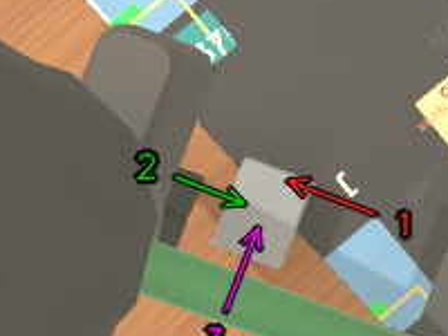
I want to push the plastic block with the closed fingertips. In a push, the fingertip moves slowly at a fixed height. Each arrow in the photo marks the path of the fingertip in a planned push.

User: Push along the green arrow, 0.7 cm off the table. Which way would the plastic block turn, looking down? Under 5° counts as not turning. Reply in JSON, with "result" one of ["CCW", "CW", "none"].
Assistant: {"result": "none"}
